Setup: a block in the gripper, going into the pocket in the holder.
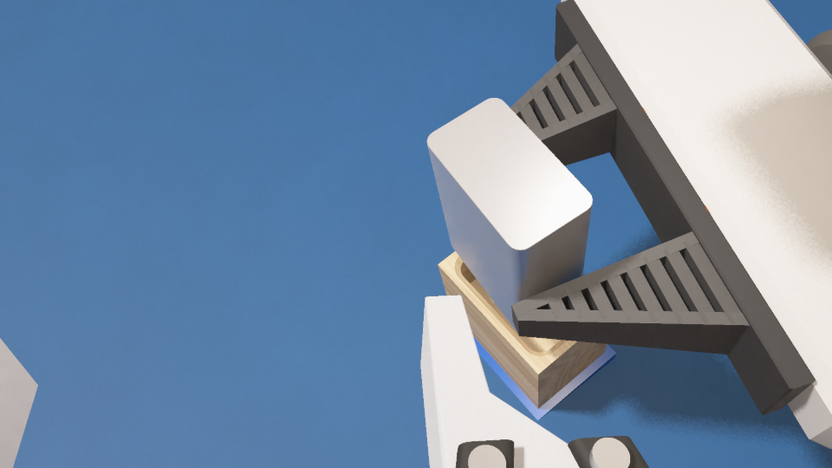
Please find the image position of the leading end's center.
(513, 267)
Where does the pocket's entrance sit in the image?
(523, 286)
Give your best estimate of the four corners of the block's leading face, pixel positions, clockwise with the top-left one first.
(446, 240), (505, 203), (584, 297), (522, 339)
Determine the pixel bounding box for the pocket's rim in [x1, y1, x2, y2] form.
[454, 222, 597, 356]
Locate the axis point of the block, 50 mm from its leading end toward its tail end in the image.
(506, 178)
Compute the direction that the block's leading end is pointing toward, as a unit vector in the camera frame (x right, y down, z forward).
[0.15, 0.47, 0.87]
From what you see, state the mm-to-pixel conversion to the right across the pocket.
3.1
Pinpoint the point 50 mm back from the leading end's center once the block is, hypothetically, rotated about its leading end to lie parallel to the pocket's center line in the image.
(506, 178)
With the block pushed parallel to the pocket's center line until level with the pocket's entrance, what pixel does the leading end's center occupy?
(515, 294)
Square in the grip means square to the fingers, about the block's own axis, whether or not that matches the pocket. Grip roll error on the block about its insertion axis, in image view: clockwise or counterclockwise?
counterclockwise
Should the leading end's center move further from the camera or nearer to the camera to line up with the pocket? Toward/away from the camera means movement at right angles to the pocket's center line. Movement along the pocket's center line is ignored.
further
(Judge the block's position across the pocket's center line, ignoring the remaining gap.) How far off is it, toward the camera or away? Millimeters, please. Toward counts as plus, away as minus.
+2.9 mm
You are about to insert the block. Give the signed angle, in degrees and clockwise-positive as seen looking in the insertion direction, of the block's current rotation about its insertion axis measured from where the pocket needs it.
+6°
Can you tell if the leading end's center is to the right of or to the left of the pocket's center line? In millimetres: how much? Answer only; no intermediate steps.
left, 2.9 mm
